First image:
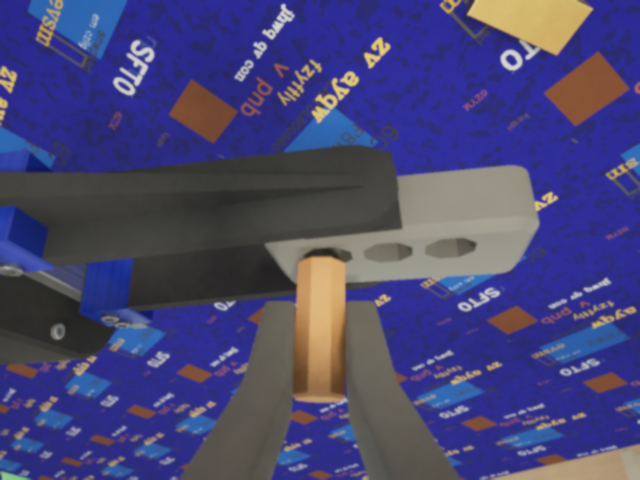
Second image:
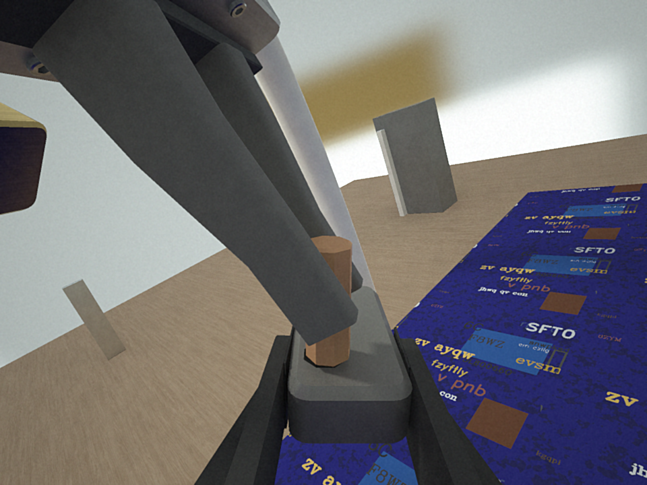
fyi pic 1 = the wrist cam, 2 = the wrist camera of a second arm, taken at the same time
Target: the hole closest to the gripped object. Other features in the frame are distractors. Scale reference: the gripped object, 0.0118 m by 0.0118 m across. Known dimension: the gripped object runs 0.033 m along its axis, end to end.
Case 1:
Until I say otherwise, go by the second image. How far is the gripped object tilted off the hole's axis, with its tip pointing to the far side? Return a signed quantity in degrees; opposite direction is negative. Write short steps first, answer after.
If it were straight, the gripped object would be seen about 55° from end-on
It's seen about 54° from end-on
Its tail end leans 55 - 54 = 1° to the near side, so its tip points to the far side
Answer: +1

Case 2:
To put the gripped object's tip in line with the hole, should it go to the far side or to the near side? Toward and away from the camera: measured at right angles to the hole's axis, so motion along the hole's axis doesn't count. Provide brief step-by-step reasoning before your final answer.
The second image: tip at [328, 354], hole at [325, 354]
The first image: tip at [321, 263], hole at [328, 257]
Let g be the gap along the axis, d the offset away from the second image's camera, and s the offset to the right in the second image
s ≈ 0.9 mm
In the second image it looks 0.0 mm out along the axis: 0.82 g + 0.57 d = 0.0
In the first image it looks -1.7 mm across the axis (right is positive): 0.99 d + 0.13 s = -1.7
Solving: g = 1.3 mm, d = -1.8 mm
Answer: Far side

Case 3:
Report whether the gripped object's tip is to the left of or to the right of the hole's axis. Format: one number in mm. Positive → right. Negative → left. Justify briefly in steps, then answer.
Tip at [328, 354], hole at [325, 354]
Gap along the axis ≈ 1.4 mm
Pushed straight in, it lands at [328, 358]
Its miss has a component of 3.3 px right
Scale that way ≈ 3.49 px/mm
Offset = 3.3 / 3.49 = 0.9 mm
Answer: +0.9

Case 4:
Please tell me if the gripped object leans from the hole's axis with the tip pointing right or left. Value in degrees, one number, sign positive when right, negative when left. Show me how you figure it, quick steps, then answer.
Tip at [328, 354]
30 mm back along its center line: [328, 254]
If it were straight, that would be at [330, 254]
The difference has a component of 2.3 px left
At about 3.89 px/mm, that's 2.3 / 3.89 = 0.6 mm
Its tail end leans asin(0.6 / 30) = 1° that way, so its tip points right
Answer: +1
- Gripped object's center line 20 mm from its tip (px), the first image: [320, 340]
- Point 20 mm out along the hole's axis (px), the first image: [328, 334]
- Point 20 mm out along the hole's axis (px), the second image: [326, 291]
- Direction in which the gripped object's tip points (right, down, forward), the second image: [0.01, 0.95, 0.31]
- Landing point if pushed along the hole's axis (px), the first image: [321, 259]
